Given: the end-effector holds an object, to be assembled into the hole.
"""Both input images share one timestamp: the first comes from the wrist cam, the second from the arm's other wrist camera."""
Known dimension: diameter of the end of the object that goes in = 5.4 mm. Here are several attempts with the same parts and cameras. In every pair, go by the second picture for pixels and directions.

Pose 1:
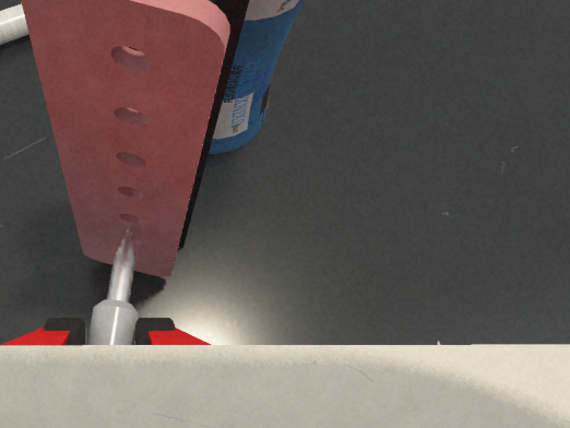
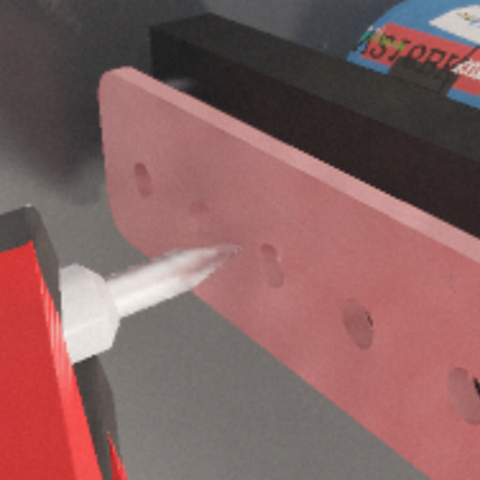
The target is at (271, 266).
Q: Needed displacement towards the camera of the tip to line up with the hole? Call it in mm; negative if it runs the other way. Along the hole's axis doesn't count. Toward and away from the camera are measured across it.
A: +5.9
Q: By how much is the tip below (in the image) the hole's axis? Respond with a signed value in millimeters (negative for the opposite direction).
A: -3.5
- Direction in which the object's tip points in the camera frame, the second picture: [0.90, -0.35, 0.26]
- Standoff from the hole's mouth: 0.2 mm

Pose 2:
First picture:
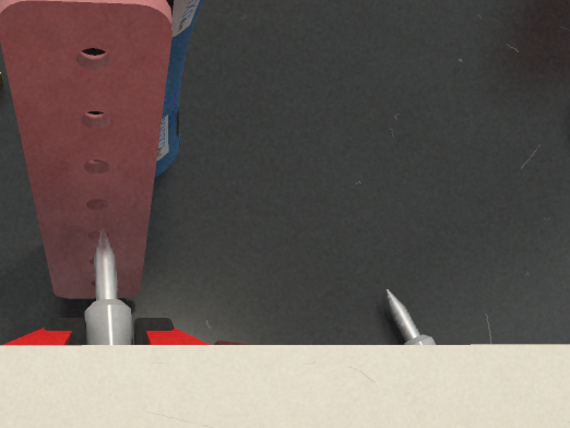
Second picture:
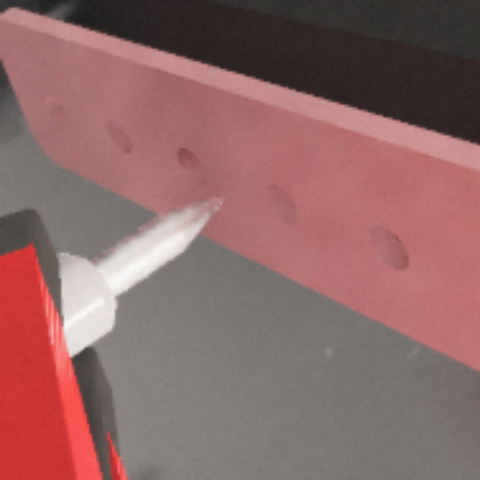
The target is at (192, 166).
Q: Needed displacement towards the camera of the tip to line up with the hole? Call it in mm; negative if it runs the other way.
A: -6.1
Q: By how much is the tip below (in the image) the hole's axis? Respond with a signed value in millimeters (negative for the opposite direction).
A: +5.4
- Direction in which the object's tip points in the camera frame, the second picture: [0.82, -0.54, 0.20]
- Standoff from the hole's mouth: 1.8 mm
